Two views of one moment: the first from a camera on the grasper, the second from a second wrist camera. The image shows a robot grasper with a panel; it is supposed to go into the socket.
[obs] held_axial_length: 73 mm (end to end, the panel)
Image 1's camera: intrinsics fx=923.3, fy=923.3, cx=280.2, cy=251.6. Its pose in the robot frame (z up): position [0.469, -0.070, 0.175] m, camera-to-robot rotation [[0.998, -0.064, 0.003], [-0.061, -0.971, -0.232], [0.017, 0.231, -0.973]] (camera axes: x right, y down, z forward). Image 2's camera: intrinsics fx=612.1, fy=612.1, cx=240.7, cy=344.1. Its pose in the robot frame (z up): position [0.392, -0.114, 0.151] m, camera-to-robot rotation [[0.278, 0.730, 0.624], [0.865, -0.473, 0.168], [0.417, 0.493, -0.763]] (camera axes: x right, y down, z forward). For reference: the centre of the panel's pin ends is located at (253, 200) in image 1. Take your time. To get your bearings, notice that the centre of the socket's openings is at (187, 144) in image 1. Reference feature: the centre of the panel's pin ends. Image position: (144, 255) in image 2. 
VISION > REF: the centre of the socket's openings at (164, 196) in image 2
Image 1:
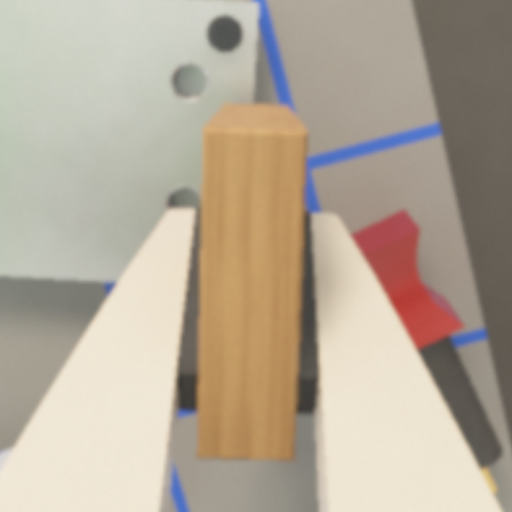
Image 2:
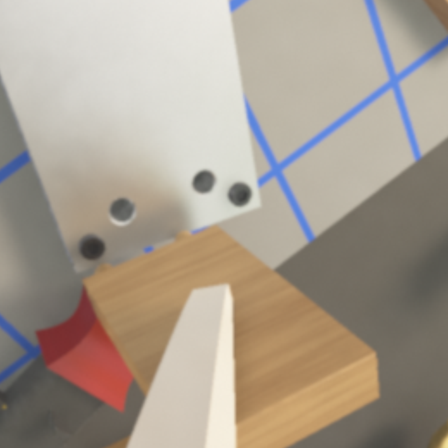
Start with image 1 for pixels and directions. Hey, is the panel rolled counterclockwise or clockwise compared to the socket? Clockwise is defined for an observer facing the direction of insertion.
counterclockwise
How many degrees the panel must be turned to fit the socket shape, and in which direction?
2° clockwise
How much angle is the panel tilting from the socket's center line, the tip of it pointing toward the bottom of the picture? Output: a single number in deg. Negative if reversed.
+2
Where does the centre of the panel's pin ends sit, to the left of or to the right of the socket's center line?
right
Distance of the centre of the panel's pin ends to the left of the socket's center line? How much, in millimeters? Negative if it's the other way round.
-11.7
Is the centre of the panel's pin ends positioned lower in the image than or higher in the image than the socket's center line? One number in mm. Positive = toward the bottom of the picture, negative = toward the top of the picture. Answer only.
+9.9
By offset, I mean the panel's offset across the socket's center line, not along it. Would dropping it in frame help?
No
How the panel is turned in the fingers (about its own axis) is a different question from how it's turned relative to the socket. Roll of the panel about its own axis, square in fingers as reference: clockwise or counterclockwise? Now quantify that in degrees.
0°
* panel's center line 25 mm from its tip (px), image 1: (252, 223)
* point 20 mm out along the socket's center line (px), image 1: (176, 159)
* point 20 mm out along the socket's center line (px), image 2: (193, 224)
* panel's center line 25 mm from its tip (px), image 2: (181, 297)
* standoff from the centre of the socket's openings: 1.4 mm
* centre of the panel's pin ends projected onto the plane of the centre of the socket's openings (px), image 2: (142, 253)
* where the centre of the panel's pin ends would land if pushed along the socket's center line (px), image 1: (253, 198)
